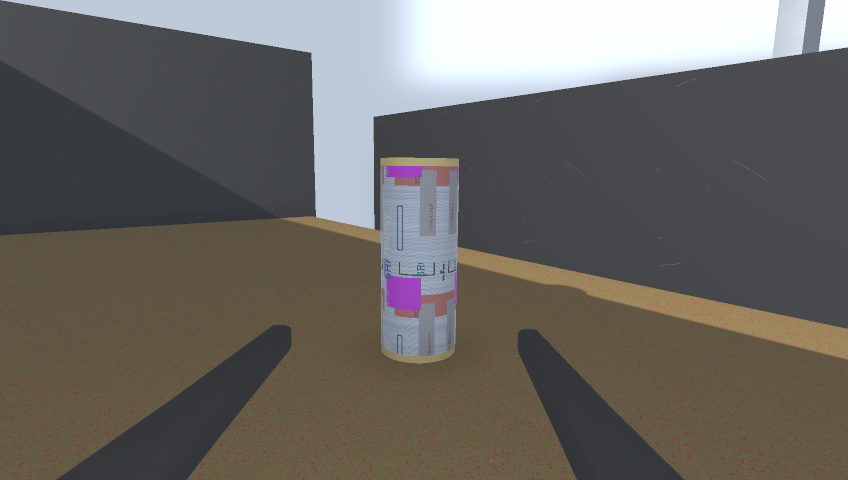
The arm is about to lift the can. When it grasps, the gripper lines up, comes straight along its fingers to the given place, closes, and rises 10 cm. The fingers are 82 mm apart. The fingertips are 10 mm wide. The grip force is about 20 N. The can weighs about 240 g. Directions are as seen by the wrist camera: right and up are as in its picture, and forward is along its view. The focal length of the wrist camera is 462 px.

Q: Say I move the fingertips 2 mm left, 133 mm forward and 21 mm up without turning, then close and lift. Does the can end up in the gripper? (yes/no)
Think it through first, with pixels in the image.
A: Open fingertips: (347, 261) and (473, 263)
Their height above the table: 67 mm
Way in: clear.
The fingers overlap it by 5 mm from their tips.
They meet a corner or a slope.
That's too steep for friction to hold.
Answer: no
